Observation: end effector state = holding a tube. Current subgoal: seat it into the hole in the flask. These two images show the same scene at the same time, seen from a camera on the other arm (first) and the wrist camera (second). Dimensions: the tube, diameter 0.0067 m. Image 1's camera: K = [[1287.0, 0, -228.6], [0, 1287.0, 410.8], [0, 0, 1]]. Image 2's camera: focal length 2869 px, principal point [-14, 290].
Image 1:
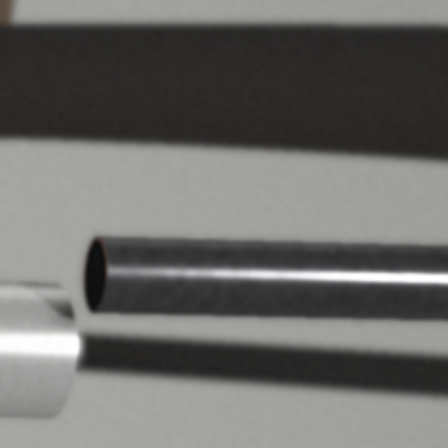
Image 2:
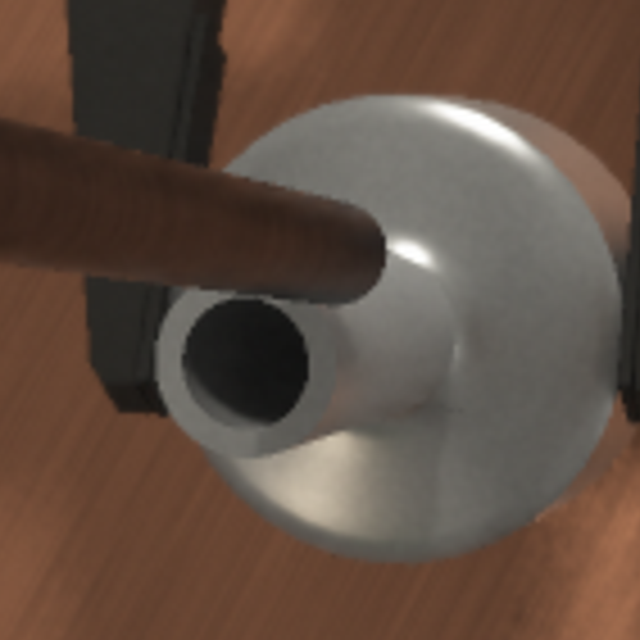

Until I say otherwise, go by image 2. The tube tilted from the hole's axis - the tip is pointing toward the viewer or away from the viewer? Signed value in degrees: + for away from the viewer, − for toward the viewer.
1

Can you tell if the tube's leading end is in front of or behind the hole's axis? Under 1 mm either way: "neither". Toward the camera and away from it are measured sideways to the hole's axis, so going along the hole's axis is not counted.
in front

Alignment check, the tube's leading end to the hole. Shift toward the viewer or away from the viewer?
away

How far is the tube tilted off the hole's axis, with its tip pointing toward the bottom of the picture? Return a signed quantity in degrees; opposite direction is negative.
5
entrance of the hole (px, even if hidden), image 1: [50, 350]
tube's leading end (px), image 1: [94, 275]
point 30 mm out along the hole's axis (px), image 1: [355, 359]
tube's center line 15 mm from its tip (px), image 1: [267, 279]
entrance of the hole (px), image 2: [245, 363]
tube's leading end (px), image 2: [336, 253]
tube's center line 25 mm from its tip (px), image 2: [211, 230]
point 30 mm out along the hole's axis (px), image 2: [75, 402]
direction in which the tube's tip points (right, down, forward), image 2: [0.39, 0.04, 0.92]
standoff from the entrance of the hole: 1 mm
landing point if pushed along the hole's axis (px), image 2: [340, 253]
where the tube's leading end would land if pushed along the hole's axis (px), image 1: [84, 274]

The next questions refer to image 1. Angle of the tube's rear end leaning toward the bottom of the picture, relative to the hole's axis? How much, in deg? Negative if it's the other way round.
-1

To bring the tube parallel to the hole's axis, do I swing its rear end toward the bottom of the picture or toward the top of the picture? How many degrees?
1 degree down
